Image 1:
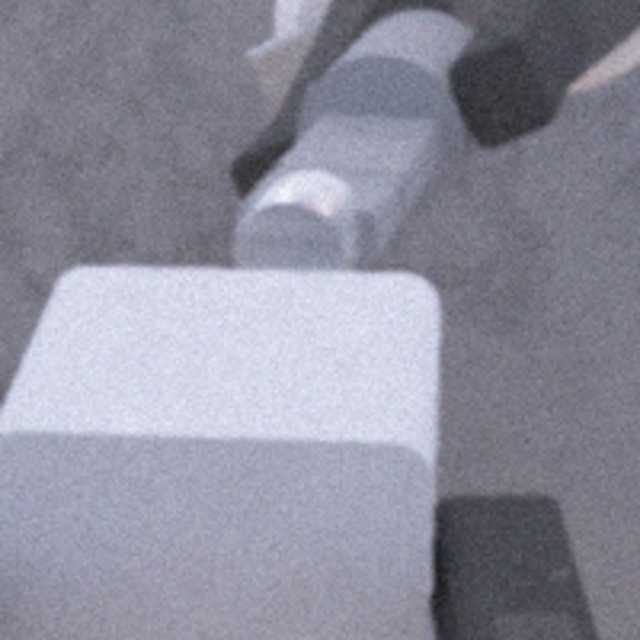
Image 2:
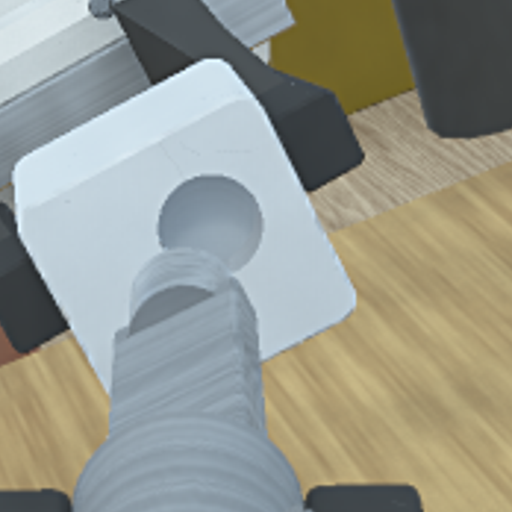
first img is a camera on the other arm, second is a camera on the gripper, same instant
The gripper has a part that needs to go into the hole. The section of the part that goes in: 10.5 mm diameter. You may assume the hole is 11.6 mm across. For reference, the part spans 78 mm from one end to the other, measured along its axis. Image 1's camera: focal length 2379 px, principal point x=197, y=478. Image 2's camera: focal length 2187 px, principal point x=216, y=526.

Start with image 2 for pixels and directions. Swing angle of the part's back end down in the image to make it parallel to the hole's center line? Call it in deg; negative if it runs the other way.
-8
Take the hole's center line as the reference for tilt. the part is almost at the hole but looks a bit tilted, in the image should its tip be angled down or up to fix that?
its tip should be angled down.
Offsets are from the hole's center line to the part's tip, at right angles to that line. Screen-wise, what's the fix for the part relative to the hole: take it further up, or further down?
Take it further up on the screen.
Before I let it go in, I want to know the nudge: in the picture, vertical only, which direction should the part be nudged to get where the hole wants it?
Up
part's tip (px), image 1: x=288, y=257
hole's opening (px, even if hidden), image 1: x=196, y=404
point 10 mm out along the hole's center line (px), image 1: x=209, y=354
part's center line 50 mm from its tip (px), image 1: x=384, y=134
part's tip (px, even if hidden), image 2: x=184, y=296
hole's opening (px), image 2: x=210, y=227
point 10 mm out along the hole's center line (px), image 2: x=219, y=246
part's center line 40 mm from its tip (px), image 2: x=187, y=478
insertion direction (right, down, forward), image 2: [-0.10, -0.33, 0.94]
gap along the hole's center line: 29 mm
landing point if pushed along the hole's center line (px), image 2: x=161, y=235
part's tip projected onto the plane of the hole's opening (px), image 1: x=261, y=386
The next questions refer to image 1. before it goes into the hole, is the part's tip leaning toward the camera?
yes
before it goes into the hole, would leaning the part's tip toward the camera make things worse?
yes
